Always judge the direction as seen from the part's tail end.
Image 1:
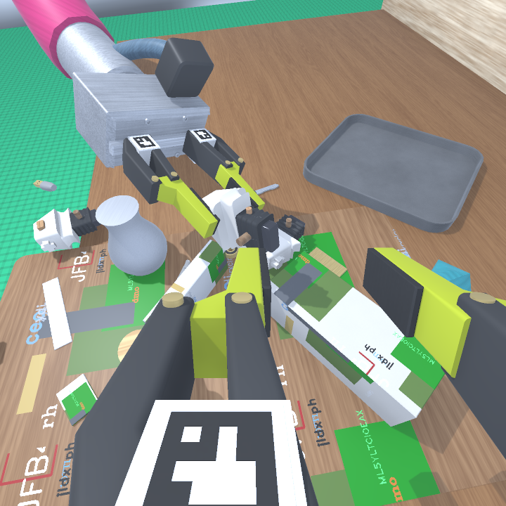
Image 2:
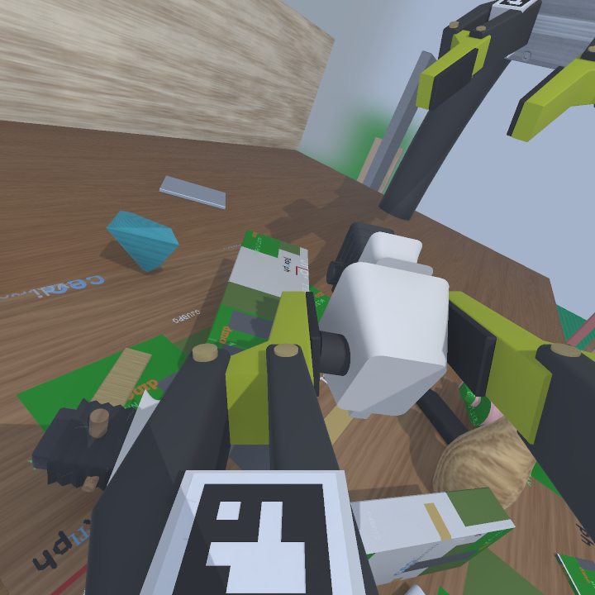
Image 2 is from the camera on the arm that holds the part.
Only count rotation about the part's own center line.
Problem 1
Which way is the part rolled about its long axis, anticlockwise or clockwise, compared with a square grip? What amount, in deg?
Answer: 14° clockwise

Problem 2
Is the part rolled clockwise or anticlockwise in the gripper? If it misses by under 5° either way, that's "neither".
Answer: clockwise
